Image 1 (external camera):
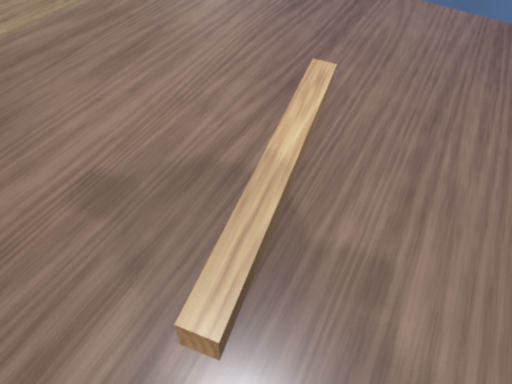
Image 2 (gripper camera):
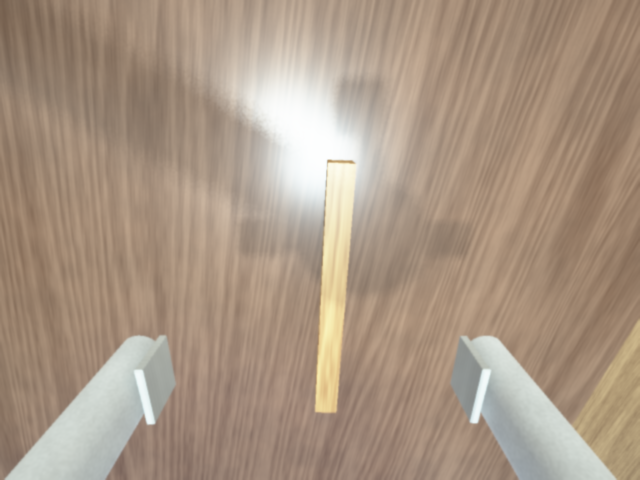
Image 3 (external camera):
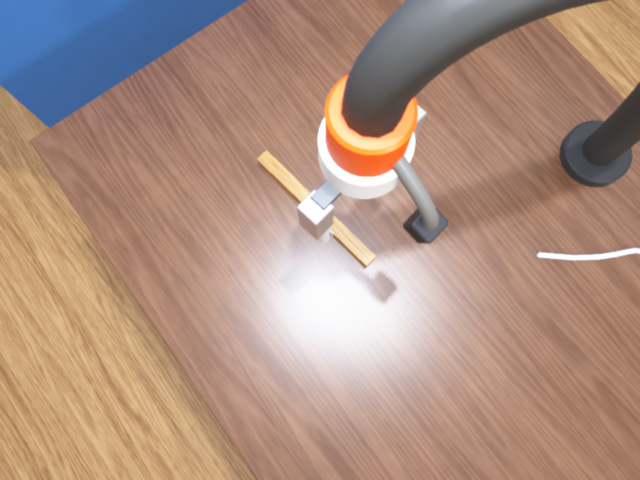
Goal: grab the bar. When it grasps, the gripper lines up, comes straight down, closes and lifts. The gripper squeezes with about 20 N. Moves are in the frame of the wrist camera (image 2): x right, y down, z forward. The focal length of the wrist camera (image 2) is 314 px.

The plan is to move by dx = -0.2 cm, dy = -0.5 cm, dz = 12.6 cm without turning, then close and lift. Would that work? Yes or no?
Yes
